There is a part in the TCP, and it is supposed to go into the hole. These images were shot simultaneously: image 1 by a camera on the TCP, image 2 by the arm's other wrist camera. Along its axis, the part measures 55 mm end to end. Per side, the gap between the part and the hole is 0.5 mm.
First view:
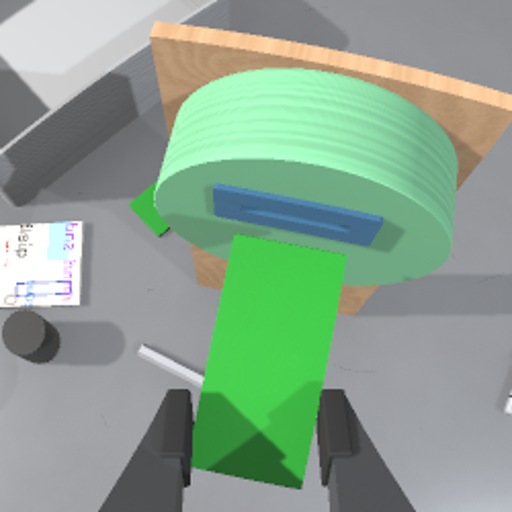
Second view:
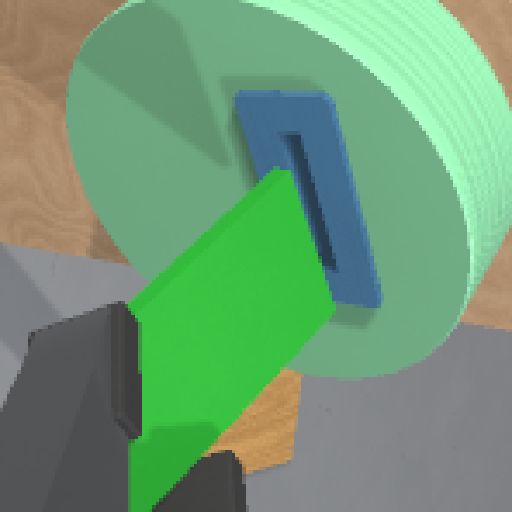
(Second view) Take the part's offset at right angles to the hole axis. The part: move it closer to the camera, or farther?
Farther
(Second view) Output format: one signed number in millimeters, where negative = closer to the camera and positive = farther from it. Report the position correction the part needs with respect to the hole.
2.9
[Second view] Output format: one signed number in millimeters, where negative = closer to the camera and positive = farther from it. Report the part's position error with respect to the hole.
-2.9
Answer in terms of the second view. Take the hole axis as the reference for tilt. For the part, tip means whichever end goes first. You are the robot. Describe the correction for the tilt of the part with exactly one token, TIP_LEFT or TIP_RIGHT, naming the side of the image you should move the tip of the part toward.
TIP_LEFT
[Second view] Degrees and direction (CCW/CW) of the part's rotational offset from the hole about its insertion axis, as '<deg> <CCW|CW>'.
3 CCW
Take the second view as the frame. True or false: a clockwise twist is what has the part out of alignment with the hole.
False
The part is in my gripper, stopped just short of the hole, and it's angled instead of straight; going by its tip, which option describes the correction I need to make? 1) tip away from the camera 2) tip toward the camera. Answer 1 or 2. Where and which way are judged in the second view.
1
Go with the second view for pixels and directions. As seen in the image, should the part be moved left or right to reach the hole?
Left
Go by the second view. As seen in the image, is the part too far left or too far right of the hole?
Too far right
